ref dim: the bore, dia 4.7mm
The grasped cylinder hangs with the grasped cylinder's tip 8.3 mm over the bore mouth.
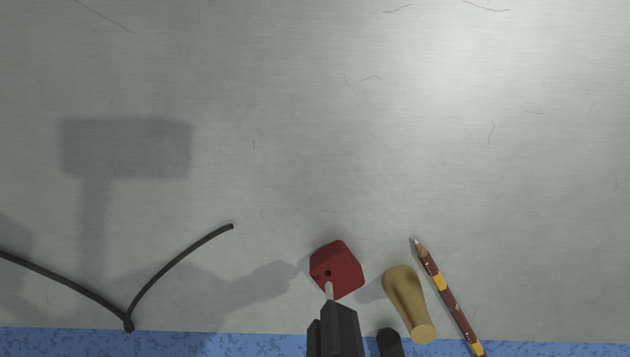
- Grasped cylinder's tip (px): (328, 282)
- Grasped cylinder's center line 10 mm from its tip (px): (329, 294)
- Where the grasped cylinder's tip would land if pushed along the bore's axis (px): (327, 273)
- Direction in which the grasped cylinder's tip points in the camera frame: [0.00, -0.31, 0.95]
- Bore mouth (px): (327, 273)
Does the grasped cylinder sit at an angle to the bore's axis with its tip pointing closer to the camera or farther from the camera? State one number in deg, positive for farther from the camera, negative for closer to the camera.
0.0
